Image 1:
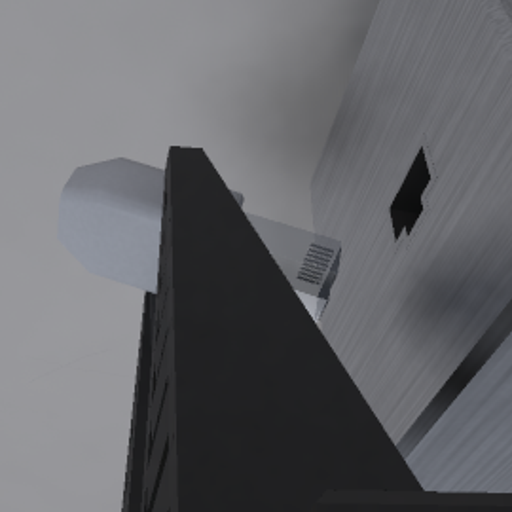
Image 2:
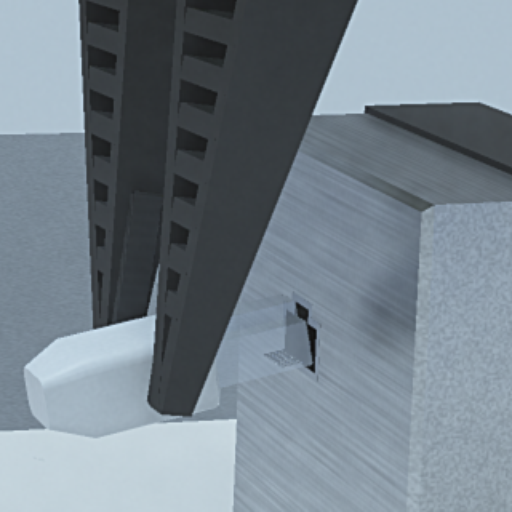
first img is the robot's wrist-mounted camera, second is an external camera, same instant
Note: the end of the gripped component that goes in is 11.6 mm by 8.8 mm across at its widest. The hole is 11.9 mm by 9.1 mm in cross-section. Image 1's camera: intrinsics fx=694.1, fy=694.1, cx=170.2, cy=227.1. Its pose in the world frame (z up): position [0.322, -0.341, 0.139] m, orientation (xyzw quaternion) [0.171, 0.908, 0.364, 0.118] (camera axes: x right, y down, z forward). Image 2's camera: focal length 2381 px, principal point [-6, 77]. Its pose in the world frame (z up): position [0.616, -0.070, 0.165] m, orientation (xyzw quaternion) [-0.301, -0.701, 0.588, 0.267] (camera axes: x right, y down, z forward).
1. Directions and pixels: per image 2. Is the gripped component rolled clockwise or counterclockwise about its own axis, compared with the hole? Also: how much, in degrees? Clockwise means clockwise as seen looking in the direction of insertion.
2° counterclockwise

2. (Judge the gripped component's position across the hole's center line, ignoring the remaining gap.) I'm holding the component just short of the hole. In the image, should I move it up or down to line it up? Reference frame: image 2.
down

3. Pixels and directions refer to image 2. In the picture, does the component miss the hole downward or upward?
It misses upward in the picture.

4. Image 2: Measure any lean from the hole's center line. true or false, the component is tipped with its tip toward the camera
true

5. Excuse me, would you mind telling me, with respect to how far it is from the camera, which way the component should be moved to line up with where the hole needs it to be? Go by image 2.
Farther from the camera

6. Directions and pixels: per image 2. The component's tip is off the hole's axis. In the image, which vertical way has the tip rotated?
Up
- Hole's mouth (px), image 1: [408, 194]
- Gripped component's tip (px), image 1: [327, 284]
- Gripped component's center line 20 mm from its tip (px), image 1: [194, 243]
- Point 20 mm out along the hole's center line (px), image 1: [264, 169]
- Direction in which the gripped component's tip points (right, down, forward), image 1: [0.95, 0.29, -0.09]
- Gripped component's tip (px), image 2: [294, 333]
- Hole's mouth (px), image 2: [300, 341]
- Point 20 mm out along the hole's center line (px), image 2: [177, 348]
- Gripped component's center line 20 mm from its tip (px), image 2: [166, 365]
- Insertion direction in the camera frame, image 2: [0.96, -0.03, 0.27]
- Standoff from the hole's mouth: 7.2 mm
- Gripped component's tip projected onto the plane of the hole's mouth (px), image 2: [340, 330]
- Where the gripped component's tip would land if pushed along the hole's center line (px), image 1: [376, 292]

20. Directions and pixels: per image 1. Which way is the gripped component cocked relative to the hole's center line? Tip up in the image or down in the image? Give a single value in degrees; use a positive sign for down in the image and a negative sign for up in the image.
+7

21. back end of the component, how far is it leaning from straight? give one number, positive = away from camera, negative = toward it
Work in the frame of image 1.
+8°

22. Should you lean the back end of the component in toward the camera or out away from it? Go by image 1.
toward
